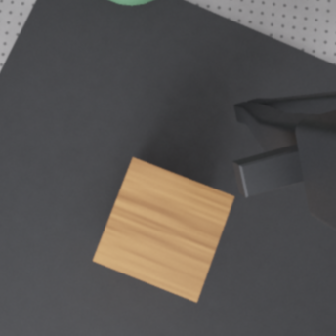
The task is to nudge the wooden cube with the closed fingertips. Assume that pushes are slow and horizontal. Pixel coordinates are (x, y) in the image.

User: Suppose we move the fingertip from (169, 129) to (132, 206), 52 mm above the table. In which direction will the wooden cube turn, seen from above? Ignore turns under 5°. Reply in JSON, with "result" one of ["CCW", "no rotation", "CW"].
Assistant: {"result": "CCW"}
